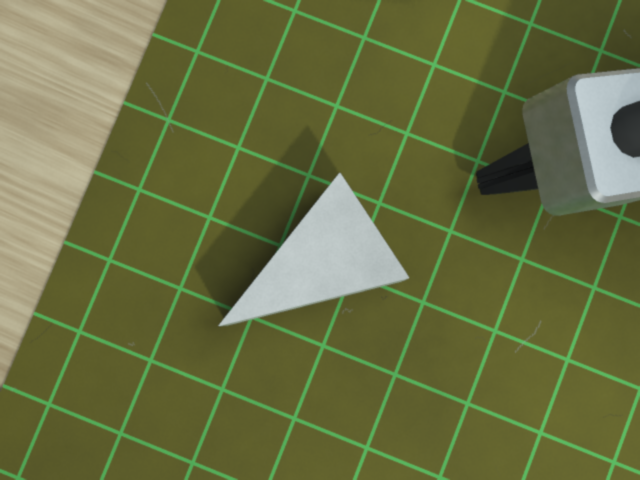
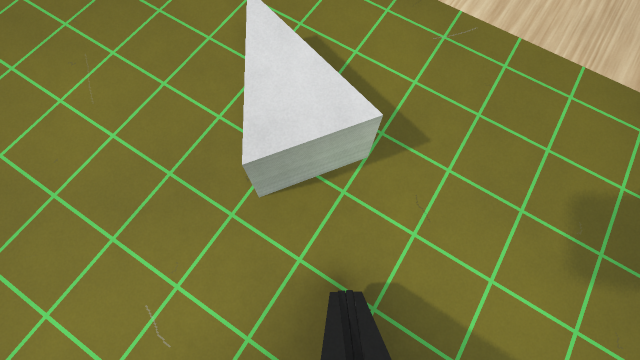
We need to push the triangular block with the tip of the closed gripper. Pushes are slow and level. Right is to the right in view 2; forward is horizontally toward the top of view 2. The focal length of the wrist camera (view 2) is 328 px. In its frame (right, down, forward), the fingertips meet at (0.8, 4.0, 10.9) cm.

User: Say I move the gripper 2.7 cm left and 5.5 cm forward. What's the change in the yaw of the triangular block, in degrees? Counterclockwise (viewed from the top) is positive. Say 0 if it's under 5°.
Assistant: -18

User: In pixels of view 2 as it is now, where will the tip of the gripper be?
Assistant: (271, 150)

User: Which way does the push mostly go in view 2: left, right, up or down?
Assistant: up

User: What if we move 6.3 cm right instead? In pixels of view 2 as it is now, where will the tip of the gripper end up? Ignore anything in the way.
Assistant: (533, 301)

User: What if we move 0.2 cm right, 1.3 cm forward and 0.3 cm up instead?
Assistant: (349, 261)

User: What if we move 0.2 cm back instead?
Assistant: (344, 307)

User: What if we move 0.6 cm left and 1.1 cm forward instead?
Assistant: (326, 267)

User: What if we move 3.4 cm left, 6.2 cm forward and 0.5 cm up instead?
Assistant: (251, 129)
